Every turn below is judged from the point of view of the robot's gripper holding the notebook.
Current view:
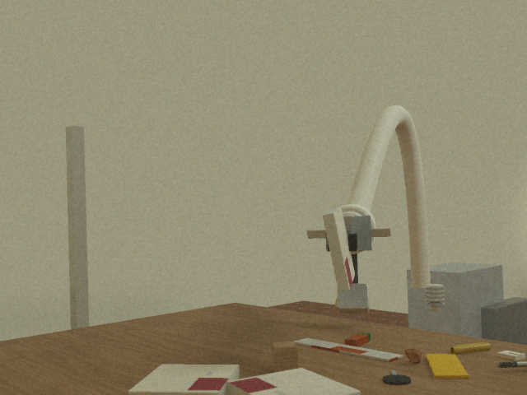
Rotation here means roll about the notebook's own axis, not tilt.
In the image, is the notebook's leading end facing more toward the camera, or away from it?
toward

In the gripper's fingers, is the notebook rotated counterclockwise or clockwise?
clockwise
